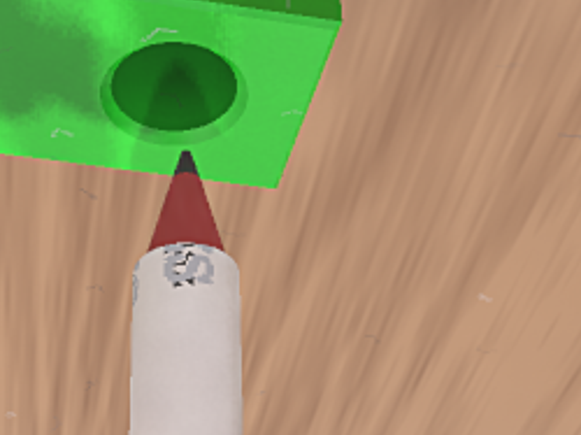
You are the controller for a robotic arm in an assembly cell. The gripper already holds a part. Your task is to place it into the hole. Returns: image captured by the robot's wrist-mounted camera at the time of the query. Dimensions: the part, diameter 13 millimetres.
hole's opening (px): (174, 96)
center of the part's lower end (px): (186, 153)
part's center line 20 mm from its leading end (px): (186, 280)
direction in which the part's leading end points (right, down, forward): [0.00, -0.87, 0.50]
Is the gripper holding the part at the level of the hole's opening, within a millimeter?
no
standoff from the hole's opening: 6.2 mm
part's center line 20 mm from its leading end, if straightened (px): (186, 280)
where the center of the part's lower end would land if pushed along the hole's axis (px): (186, 116)
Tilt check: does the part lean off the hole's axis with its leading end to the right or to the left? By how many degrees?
0 degrees
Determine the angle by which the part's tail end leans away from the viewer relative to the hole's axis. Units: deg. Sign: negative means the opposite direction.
0
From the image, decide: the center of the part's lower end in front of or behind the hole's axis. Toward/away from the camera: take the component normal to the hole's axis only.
behind
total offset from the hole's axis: 4.1 mm
